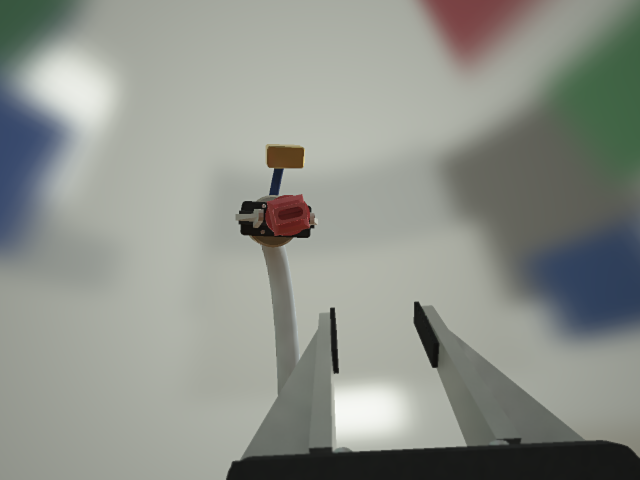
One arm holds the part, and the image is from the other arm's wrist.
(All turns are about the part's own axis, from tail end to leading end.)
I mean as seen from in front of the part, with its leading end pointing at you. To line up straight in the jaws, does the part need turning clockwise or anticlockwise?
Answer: Clockwise
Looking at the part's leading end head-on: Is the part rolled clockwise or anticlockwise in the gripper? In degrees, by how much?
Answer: Anticlockwise, 15.8 degrees
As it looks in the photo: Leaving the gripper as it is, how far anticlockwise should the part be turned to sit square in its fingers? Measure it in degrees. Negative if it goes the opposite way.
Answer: -15.8
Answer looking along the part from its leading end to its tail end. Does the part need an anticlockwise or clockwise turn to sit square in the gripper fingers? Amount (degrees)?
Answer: Clockwise, 15.8 degrees
